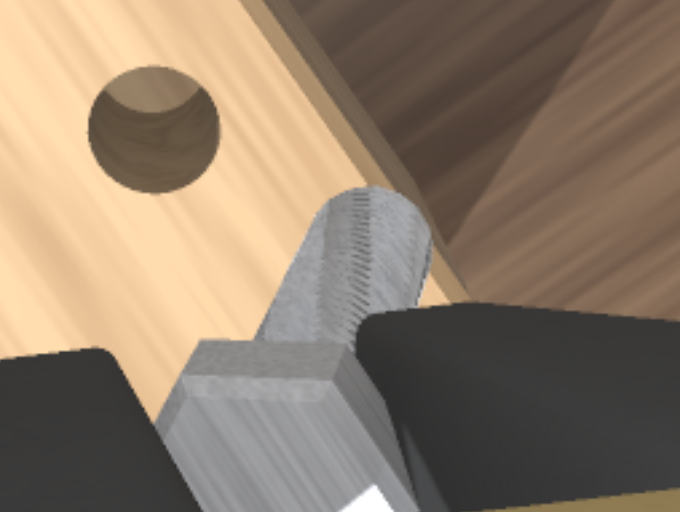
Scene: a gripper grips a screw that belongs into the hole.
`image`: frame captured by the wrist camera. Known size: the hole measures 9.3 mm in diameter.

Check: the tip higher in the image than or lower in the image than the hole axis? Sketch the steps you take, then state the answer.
Tip at [372, 242], hole at [153, 130]
Gap along the axis ≈ 10.3 mm
Pushed straight in, it lands at [356, 200]
Its miss has a component of 61.7 px toward the bottom of the picture
Scale that way ≈ 13.76 px/mm
Offset = 61.7 / 13.76 = 4.5 mm
=> lower
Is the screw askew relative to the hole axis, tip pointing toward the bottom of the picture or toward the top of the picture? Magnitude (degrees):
up, 2°
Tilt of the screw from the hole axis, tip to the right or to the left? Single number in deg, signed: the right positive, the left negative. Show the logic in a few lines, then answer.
Tip at [372, 242]
30 mm back along its center line: [300, 412]
If it were straight, that would be at [433, 407]
The difference has a component of 130.8 px to the left
At about 19.67 px/mm, that's 130.8 / 19.67 = 6.6 mm
Its tail end leans asin(6.6 / 30) = 13° that way, so its tip points to the right
=> +13
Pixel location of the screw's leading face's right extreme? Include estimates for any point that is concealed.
[432, 249]
